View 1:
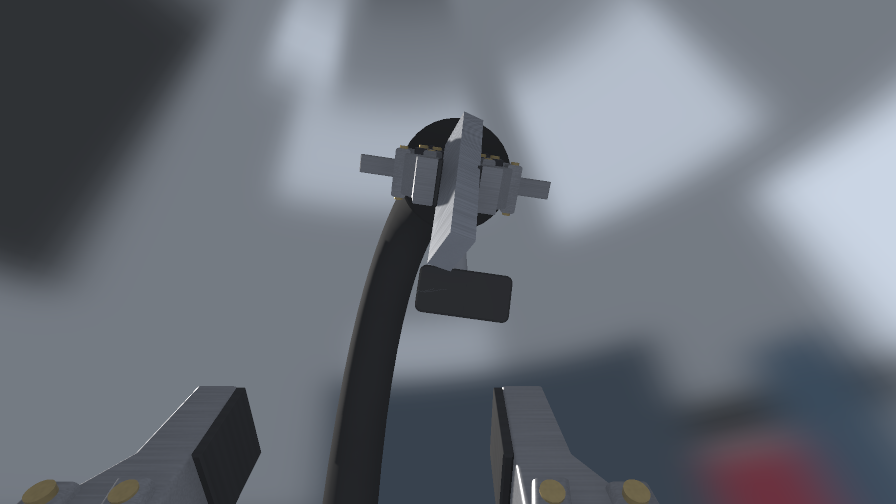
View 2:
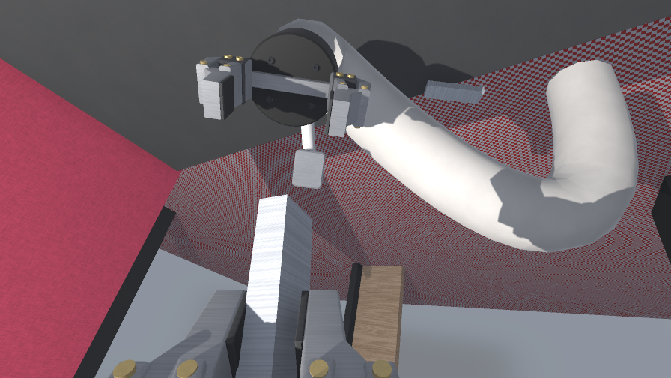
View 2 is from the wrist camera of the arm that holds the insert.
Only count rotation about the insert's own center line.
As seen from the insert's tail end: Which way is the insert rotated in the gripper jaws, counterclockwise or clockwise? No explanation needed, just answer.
counterclockwise

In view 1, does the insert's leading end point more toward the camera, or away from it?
toward

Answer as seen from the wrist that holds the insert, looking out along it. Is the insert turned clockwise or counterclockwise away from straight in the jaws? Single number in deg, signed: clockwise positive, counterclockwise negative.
-18

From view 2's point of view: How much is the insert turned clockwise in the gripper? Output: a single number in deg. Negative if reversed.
-18
